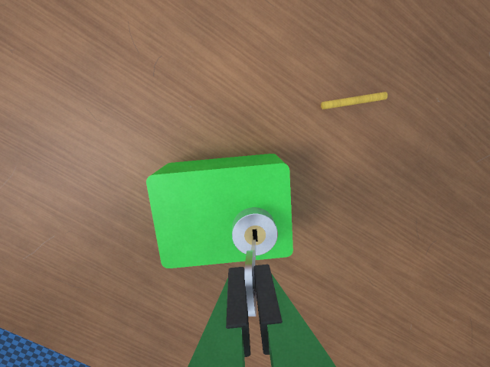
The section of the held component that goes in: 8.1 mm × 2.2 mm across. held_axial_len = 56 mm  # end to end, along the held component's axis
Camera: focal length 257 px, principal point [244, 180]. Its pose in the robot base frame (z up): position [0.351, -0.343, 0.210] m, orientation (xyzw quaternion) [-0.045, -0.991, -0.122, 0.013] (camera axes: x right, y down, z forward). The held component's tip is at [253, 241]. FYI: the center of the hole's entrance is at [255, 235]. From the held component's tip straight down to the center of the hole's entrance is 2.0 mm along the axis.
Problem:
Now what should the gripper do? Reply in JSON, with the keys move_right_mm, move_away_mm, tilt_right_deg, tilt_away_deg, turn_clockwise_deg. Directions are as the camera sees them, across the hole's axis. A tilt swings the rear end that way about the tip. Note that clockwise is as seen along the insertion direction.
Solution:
{"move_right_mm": 1.3, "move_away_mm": -3.2, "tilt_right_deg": 6, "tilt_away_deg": 2, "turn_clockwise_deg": 0}
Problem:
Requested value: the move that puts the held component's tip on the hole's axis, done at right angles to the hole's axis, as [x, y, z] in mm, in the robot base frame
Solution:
[-1.1, -3.2, 0.0]
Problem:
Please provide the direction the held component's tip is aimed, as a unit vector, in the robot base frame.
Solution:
[-0.10, 0.03, -0.99]
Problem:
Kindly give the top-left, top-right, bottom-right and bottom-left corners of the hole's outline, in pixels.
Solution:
[252, 229], [256, 228], [257, 241], [253, 241]
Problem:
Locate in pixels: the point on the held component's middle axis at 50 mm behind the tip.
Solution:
[250, 290]
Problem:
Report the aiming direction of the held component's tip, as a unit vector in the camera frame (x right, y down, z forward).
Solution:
[0.06, -0.22, 0.97]
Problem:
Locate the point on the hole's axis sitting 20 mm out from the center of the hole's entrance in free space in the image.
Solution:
[257, 251]
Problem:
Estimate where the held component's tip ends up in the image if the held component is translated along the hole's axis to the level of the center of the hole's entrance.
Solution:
[253, 240]
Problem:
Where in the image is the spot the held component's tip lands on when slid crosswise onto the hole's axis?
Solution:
[255, 236]
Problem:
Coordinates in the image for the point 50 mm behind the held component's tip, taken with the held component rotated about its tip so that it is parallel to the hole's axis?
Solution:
[261, 293]
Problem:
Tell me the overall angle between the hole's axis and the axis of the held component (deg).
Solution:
6 deg
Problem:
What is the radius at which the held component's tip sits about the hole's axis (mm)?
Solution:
3.4 mm
